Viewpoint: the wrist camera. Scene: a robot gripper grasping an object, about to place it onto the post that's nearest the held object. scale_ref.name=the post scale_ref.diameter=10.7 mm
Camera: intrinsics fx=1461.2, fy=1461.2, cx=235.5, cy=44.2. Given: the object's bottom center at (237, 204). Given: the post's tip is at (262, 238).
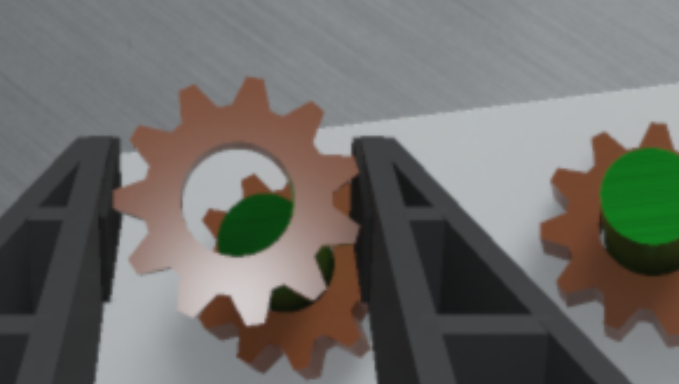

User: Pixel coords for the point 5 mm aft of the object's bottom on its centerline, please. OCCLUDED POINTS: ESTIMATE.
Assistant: (237, 200)

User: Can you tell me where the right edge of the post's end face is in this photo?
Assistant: (308, 235)

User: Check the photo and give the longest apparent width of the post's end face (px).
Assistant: 95 px

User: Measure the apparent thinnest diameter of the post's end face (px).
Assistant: 89 px

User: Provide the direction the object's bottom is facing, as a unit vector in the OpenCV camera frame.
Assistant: [0.00, 0.18, 0.98]

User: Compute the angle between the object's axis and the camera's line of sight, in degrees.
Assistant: 4 degrees

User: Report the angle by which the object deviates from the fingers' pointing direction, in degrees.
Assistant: 33 degrees

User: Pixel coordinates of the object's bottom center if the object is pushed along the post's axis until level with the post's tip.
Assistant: (262, 231)

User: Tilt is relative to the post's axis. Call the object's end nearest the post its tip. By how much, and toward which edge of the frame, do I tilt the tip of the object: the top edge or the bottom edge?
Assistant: 12° toward the bottom edge

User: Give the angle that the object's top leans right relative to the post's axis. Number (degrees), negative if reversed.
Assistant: 14

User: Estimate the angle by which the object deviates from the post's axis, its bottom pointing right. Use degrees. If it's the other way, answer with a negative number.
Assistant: -14
